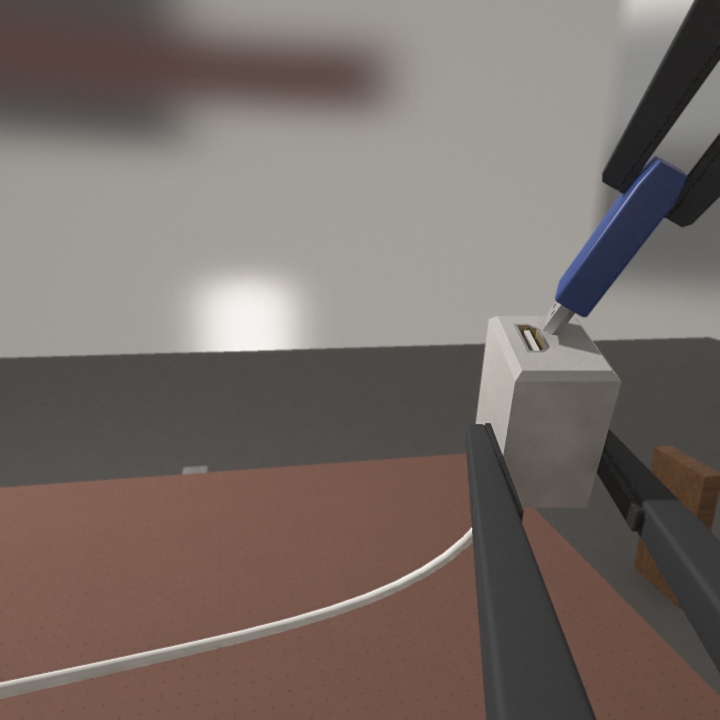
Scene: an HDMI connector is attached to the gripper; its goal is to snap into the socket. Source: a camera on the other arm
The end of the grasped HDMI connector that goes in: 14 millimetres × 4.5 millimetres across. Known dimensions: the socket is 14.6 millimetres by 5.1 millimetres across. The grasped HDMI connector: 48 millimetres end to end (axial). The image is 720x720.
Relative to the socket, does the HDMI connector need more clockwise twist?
No.
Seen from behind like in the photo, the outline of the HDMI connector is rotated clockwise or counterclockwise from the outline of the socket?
clockwise
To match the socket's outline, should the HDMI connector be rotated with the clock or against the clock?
against
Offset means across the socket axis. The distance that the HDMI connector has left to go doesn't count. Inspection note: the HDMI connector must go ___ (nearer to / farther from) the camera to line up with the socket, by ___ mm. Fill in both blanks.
Nearer to, 6.2 mm
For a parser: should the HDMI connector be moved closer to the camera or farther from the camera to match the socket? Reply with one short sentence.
It should be moved closer to the camera.
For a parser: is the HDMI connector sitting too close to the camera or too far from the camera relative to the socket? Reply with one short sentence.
It is too far from the camera.
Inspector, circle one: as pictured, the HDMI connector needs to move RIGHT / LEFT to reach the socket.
Left
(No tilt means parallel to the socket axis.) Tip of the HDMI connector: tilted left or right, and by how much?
Left by 23.9°
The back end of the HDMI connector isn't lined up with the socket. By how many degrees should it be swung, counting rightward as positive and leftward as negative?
-23.9°
